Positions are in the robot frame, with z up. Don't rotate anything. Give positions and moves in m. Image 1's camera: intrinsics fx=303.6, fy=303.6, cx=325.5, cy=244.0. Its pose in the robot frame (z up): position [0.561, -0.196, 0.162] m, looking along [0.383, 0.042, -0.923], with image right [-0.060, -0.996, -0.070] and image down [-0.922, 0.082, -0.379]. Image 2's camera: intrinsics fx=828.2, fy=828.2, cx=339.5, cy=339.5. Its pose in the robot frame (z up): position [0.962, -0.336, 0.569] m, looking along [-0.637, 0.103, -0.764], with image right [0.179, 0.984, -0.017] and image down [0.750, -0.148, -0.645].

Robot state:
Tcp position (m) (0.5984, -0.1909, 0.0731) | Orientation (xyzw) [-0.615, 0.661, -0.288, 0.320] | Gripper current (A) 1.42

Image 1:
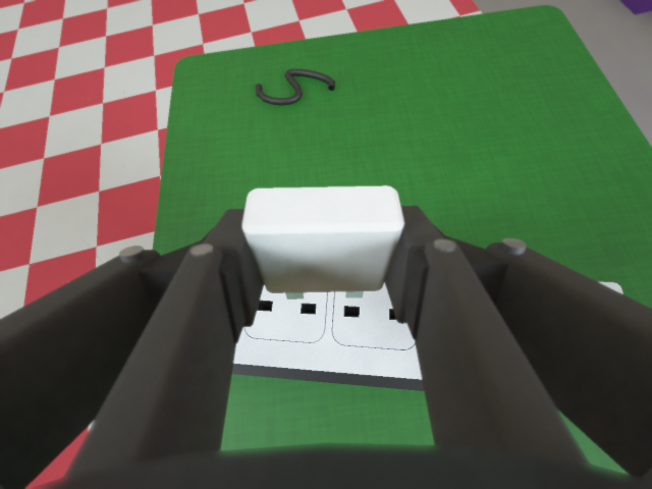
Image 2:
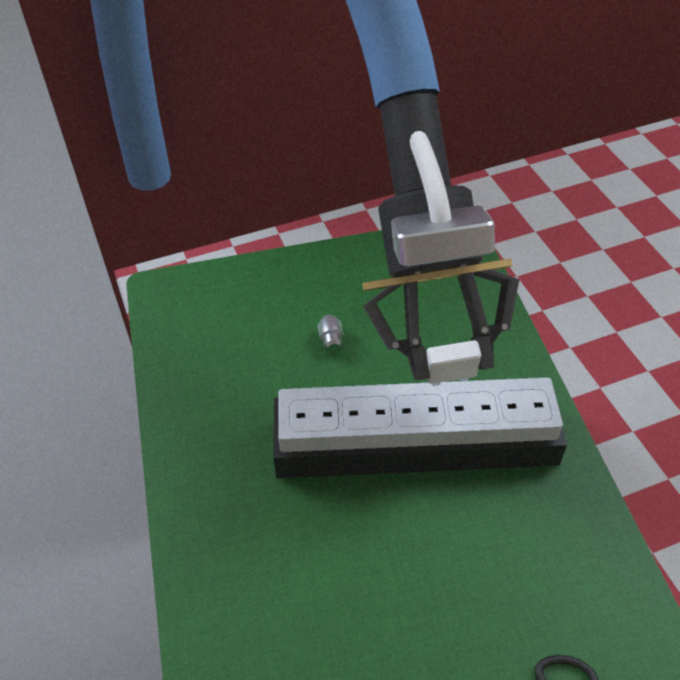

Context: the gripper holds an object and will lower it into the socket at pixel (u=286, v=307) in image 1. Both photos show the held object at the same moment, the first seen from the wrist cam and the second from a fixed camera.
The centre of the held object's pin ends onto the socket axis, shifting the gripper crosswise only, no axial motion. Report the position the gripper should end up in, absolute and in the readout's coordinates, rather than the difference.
(0.6020, -0.1693, 0.0731)
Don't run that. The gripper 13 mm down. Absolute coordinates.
(0.5984, -0.1909, 0.0601)
